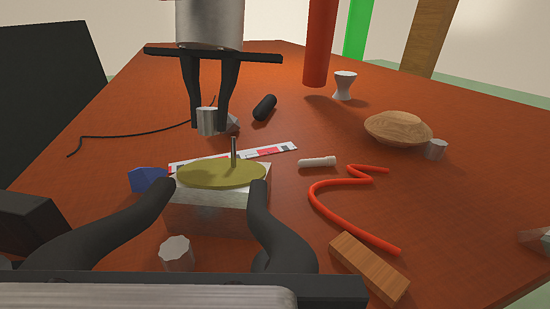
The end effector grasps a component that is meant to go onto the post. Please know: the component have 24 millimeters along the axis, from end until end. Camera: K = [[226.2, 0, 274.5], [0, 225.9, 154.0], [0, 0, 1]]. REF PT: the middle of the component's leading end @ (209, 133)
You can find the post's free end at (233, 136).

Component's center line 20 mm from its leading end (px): (207, 112)
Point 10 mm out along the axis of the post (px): (233, 125)
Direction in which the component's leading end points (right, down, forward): [-0.04, 0.93, 0.36]
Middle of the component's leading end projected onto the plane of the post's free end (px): (209, 134)
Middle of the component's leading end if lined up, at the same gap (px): (233, 135)

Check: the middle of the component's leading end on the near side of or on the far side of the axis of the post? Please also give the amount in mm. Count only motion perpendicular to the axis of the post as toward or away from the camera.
Hard to tell from this view: somewhere between 3.0 mm to the near side and 17.0 mm to the far side. A closer look or another angle would help.

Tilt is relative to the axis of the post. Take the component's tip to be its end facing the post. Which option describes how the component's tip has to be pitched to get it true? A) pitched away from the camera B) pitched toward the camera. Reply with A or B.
B

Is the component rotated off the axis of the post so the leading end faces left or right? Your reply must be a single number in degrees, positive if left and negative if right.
-1
